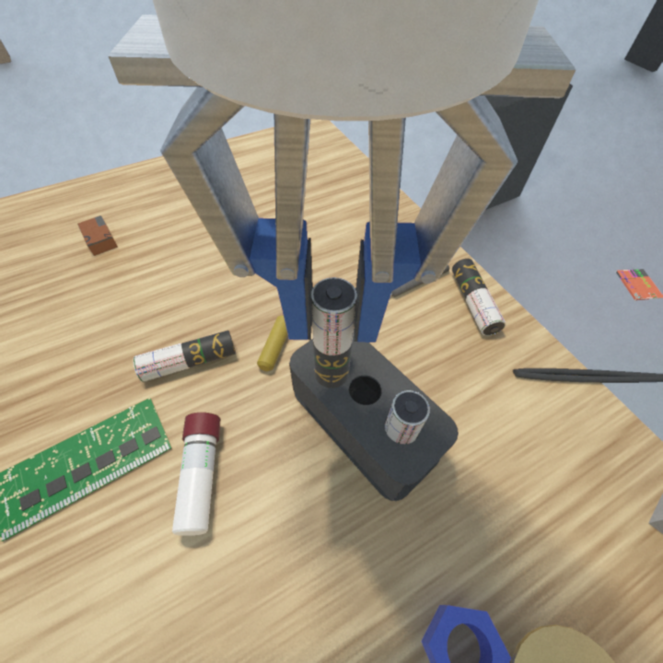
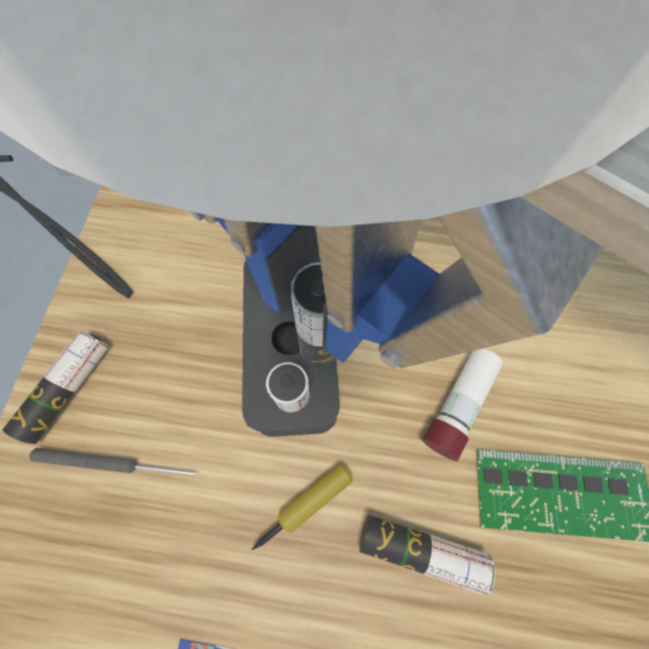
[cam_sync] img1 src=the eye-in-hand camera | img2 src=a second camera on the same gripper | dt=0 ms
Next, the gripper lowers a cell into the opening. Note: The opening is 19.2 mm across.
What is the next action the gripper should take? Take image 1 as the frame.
Move the cell 19.5 mm to the right and 2.9 mm away from the viewer. Then guide it straight in.
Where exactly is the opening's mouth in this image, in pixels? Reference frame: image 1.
(365, 389)
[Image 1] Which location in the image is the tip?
(331, 372)
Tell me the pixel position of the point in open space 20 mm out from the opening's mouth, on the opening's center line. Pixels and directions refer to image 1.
(368, 373)
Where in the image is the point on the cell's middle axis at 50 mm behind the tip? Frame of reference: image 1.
(333, 316)
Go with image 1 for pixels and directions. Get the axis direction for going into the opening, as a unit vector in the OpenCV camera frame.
[-0.02, 0.57, 0.82]
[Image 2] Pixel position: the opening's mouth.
(289, 337)
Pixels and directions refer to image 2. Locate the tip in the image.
(319, 347)
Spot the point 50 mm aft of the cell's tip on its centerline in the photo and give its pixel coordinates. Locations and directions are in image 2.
(319, 306)
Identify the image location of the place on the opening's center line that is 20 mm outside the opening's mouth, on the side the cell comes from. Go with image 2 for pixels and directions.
(286, 324)
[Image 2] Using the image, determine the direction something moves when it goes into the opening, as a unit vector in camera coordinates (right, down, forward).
[-0.02, 0.34, 0.94]
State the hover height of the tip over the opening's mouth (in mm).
20.7 mm
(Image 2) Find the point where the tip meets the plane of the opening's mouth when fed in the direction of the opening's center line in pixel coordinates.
(319, 359)
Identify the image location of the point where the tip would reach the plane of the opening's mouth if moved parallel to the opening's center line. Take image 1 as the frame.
(331, 390)
